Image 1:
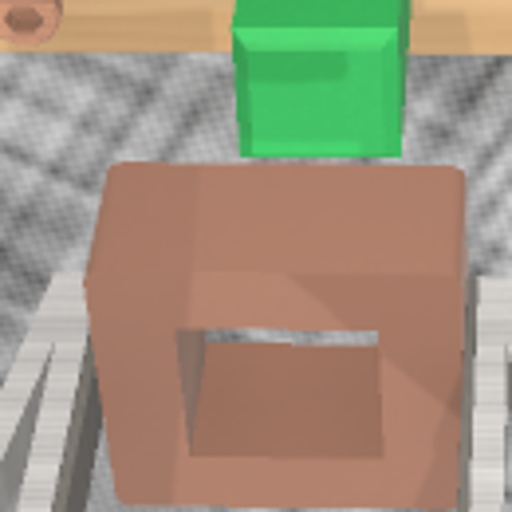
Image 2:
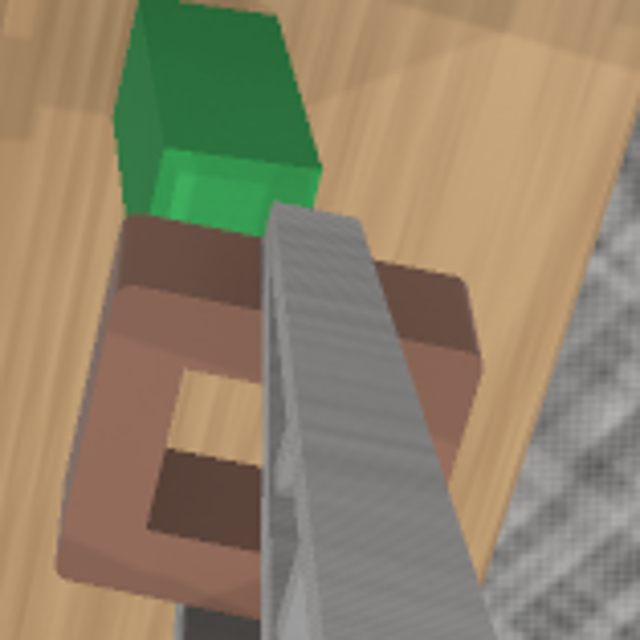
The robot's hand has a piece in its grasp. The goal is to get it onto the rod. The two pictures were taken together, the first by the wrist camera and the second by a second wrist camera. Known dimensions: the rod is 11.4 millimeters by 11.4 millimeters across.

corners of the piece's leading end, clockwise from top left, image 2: [124, 207], [471, 276], [388, 556], [61, 490]
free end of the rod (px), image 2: [228, 236]
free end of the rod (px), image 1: [316, 103]
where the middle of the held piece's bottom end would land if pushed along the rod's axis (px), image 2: [228, 236]
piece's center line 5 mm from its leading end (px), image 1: [287, 346]

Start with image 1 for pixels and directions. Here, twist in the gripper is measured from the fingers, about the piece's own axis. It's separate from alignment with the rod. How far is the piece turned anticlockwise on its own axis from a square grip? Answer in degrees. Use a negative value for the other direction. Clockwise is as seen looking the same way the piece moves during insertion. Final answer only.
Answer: 0.0
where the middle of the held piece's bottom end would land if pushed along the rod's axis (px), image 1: [316, 103]
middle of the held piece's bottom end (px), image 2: [259, 386]
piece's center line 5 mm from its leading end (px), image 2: [261, 434]

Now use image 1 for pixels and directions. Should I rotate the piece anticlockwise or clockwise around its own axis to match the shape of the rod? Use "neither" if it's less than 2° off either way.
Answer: neither
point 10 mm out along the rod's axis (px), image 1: [304, 201]
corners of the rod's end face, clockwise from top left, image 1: [246, 50], [381, 50], [384, 155], [253, 155]

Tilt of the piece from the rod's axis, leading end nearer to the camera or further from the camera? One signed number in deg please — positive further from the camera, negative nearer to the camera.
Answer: -6.6

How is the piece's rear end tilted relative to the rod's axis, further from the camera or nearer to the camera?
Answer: further
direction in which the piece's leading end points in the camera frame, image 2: [0.10, -0.37, 0.93]
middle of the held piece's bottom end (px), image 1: [295, 281]

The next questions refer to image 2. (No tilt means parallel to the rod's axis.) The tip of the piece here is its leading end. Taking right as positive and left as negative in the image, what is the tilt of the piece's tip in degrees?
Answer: 5.8°

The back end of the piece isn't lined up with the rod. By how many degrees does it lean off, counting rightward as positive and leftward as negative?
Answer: -5.8°

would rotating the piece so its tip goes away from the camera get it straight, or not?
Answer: no
